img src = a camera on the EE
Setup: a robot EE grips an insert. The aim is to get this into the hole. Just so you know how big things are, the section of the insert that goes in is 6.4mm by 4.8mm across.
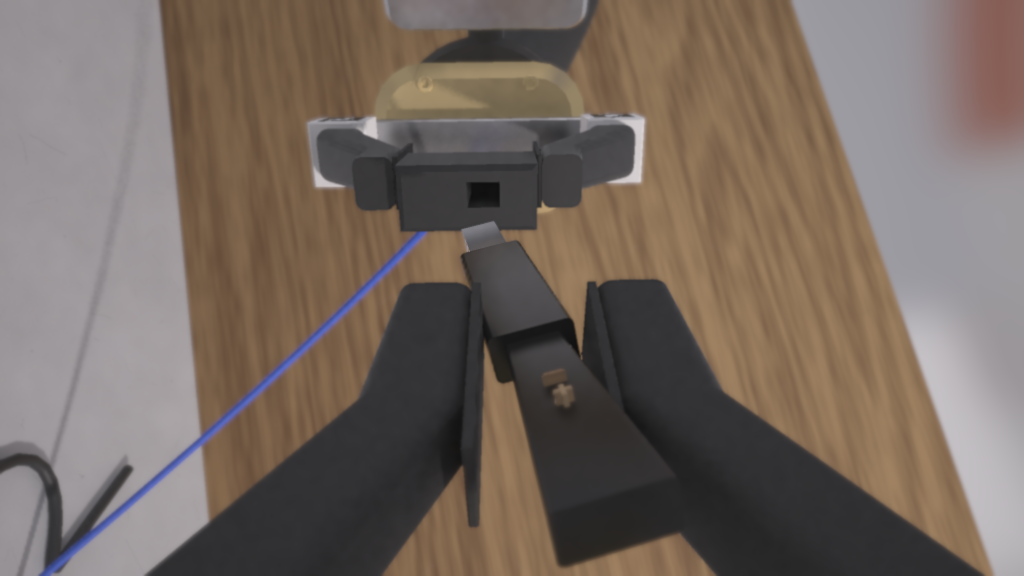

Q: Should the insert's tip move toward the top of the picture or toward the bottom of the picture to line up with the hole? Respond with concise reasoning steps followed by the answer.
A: Tip at (480, 236), hole at (483, 194)
Gap along the axis ≈ 18.6 mm
Pushed straight in, it lands at (483, 214)
Its miss has a component of 19.2 px toward the bottom of the picture
Scale that way ≈ 4.48 px/mm
Offset = 19.2 / 4.48 = 4.3 mm
Answer: up

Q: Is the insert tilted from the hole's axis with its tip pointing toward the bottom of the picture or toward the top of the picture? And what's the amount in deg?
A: 0°

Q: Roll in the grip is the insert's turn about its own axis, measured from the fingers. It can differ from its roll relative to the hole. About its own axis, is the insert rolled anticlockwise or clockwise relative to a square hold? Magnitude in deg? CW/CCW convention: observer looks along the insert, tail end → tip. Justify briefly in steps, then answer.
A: Across its tip, its midline runs from (464, 240) to (496, 232)
Square in the fingers, that would run from (463, 237) to (496, 235)
So it's rolled about 11° anticlockwise
Answer: 11° anticlockwise

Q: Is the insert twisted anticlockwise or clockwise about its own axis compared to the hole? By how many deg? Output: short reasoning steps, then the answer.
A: Across its tip, its midline runs from (464, 240) to (496, 232)
Matched to the hole, that would run from (463, 237) to (496, 235)
So it's rolled about 11° anticlockwise
Answer: 11° anticlockwise

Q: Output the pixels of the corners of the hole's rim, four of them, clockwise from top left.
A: (466, 182), (499, 181), (500, 207), (467, 207)

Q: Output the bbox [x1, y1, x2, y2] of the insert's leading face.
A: [461, 220, 498, 252]

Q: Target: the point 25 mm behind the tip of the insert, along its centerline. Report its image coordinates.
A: (500, 278)

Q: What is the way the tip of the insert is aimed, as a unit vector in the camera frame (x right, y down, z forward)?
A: [-0.17, -0.34, 0.92]

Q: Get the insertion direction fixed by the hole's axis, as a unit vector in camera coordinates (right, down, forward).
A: [-0.01, -0.35, 0.94]
